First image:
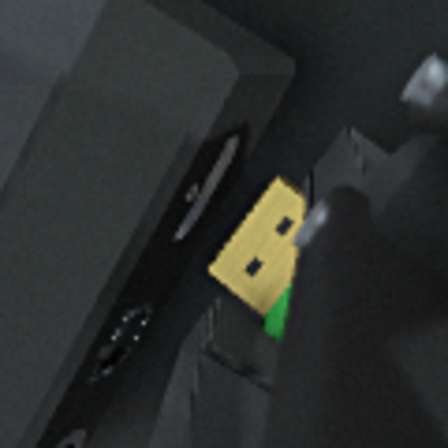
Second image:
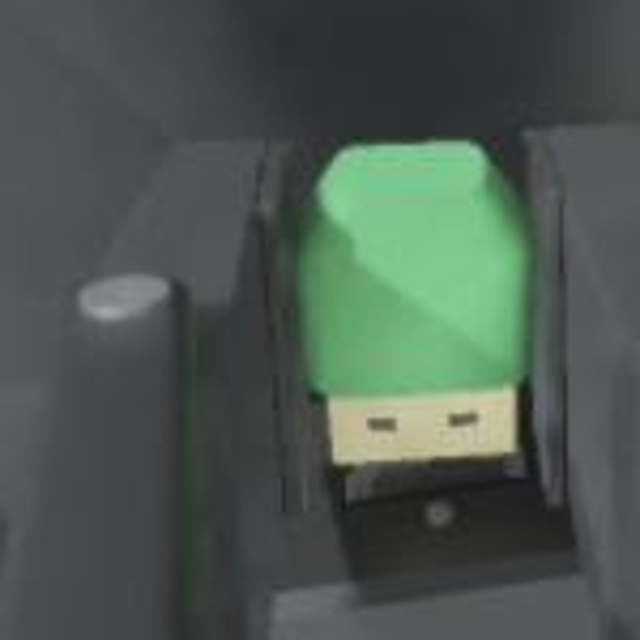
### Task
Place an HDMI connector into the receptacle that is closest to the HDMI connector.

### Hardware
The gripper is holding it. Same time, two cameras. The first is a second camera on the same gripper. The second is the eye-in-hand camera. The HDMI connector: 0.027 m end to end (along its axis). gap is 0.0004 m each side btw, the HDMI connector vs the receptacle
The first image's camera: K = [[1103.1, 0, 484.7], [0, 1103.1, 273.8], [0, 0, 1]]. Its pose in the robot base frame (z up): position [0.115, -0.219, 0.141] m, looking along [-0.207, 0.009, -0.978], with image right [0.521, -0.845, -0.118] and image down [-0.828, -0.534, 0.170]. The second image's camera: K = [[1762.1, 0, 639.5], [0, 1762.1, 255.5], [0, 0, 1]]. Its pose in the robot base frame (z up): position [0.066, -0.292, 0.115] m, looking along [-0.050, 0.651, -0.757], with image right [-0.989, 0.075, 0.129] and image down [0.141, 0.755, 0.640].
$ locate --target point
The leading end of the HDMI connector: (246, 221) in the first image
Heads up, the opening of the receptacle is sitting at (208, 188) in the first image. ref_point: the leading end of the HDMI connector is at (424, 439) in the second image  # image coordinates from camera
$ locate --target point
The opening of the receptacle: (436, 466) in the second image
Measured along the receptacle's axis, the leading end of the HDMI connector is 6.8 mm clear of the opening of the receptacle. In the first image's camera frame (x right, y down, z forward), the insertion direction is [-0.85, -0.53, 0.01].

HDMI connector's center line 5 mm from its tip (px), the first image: (279, 247)
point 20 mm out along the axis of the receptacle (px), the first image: (347, 276)
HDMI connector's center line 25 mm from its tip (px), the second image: (411, 191)
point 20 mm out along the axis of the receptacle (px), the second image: (396, 287)
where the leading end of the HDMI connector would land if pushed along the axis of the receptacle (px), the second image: (436, 496)
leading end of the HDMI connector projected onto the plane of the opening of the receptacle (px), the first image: (197, 190)

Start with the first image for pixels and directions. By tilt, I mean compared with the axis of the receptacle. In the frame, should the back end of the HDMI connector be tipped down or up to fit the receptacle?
up

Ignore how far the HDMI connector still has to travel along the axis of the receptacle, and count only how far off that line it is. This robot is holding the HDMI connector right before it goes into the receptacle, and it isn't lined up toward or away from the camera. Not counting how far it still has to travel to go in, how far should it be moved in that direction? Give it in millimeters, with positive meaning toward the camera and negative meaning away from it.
-3.3 mm

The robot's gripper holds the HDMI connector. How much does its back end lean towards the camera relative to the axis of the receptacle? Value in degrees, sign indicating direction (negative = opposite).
-2
